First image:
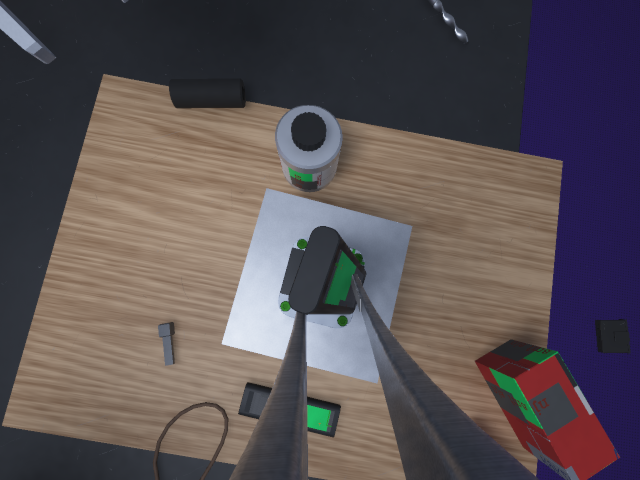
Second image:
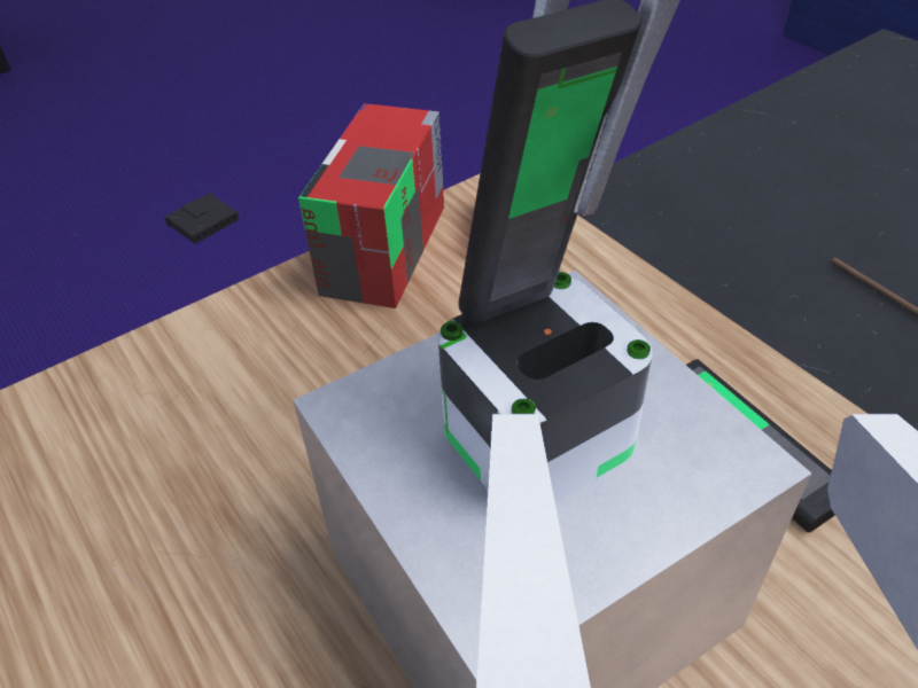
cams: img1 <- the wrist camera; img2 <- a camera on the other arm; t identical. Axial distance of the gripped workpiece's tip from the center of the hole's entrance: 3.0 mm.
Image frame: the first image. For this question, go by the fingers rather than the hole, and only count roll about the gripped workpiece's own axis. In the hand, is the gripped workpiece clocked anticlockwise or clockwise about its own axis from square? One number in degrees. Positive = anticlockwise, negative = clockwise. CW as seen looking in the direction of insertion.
-22.6

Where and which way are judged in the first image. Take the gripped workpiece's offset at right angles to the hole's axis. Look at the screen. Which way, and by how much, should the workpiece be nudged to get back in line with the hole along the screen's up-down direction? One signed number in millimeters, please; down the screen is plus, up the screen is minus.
-3.0 mm

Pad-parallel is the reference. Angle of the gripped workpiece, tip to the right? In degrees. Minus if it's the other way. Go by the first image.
14.4

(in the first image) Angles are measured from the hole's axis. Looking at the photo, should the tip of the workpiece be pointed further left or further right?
It should be pointed further left.

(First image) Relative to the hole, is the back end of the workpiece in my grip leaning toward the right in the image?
No

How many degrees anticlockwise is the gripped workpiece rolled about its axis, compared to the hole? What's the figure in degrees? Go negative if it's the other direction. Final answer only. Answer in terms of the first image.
-4.8

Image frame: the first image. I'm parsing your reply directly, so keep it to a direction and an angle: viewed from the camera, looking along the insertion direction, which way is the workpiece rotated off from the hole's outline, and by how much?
clockwise 4.8°

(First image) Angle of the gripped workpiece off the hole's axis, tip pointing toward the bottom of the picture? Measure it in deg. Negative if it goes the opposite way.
4.6
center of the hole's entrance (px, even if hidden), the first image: [311, 284]
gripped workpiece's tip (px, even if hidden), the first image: [352, 289]
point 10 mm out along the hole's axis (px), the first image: [311, 284]
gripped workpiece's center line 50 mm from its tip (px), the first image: [337, 281]
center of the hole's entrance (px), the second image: [565, 349]
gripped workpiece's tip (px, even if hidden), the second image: [505, 297]
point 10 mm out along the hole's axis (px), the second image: [567, 323]
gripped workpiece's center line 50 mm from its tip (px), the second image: [535, 177]
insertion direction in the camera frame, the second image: [0.03, 0.71, 0.71]
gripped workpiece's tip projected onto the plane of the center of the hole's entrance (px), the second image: [505, 304]
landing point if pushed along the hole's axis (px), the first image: [351, 289]
